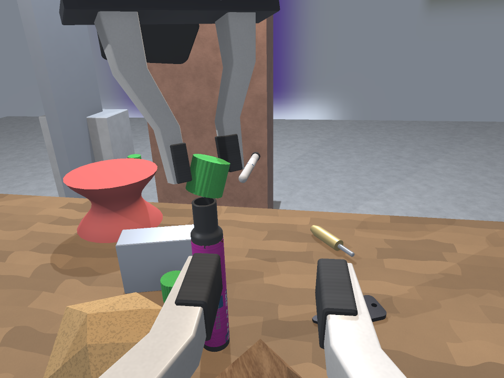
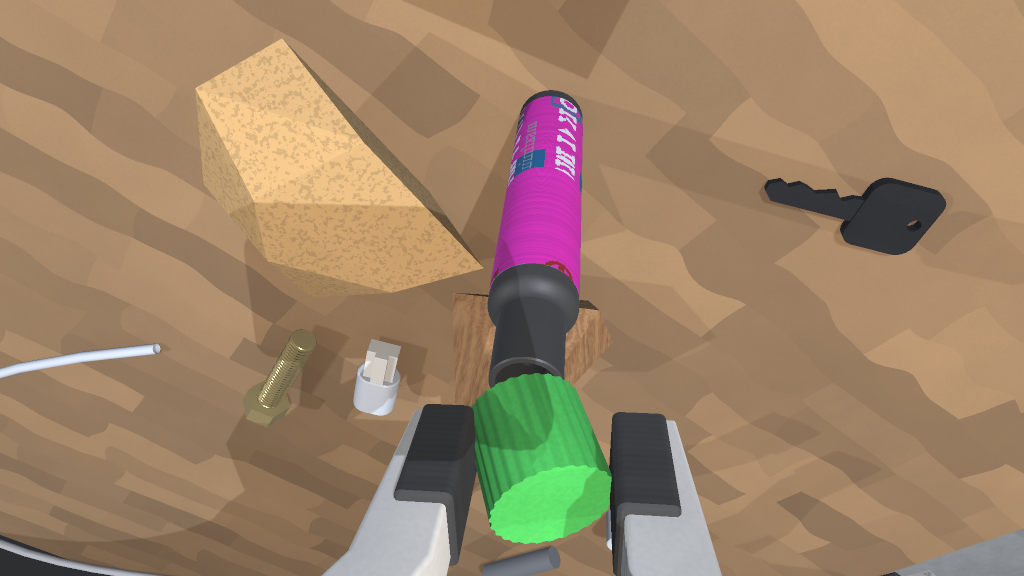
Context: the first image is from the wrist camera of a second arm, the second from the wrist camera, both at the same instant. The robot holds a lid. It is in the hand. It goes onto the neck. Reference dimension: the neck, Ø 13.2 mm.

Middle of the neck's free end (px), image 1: (204, 201)
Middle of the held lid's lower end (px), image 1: (204, 192)
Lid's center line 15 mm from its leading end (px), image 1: (210, 164)
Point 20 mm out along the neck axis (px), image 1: (201, 165)
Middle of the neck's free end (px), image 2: (525, 383)
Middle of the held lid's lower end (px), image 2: (523, 414)
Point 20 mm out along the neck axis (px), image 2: (516, 485)
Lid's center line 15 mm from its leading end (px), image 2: (548, 489)
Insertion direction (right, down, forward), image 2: [0.10, -0.66, 0.74]
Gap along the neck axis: 5.7 mm
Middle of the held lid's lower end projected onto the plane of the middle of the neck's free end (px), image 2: (525, 388)
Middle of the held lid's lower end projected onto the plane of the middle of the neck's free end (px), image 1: (204, 202)
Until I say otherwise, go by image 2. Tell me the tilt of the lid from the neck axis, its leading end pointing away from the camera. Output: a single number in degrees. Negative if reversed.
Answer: 2.2
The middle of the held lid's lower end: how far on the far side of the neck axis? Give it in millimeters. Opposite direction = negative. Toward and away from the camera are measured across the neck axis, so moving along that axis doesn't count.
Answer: 1.1
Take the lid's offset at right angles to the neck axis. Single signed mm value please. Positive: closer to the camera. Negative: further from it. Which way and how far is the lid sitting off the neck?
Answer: -1.1
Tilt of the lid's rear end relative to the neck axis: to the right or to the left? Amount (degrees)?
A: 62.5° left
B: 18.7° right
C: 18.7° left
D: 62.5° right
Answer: B
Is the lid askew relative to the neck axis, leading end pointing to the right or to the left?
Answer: Left
